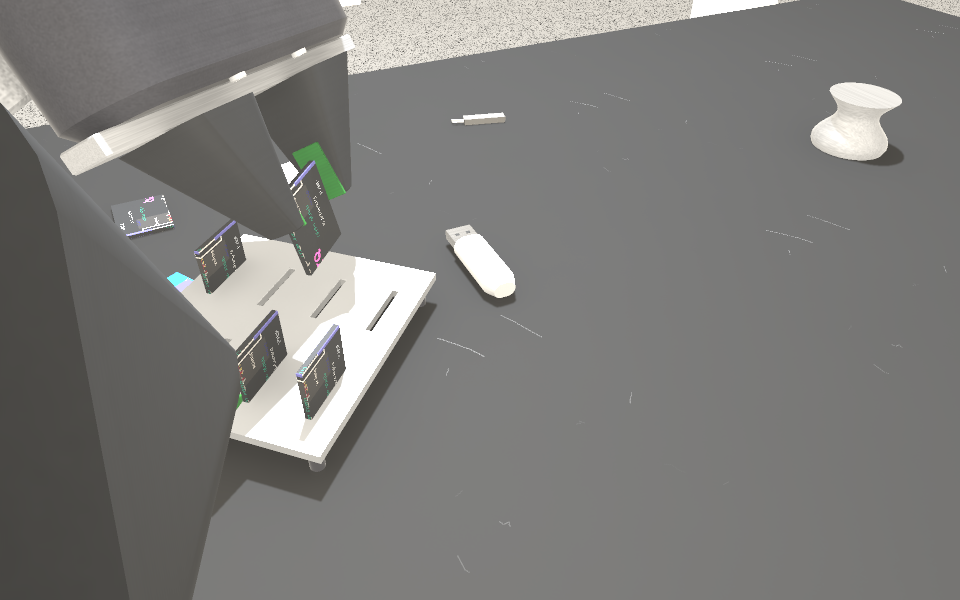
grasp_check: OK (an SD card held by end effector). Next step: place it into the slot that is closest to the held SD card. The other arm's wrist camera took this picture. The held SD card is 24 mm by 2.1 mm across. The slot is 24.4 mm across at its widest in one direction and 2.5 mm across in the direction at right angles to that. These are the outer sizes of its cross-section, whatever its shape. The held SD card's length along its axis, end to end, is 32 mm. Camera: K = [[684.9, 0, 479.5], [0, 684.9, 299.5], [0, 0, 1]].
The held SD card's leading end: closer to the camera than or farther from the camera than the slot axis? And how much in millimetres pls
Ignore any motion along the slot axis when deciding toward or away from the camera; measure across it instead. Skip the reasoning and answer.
1 mm closer
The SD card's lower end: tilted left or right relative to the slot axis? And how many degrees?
10 degrees right
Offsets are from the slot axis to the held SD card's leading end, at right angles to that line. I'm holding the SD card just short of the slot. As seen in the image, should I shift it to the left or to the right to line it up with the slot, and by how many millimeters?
To the left, 1 mm
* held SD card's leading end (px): (324, 254)
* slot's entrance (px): (328, 297)
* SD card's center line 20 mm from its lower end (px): (306, 209)
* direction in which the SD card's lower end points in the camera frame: [0.16, 0.73, 0.66]
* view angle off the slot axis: 52 degrees
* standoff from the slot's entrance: 20 mm
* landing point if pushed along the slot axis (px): (331, 298)
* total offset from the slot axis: 1 mm
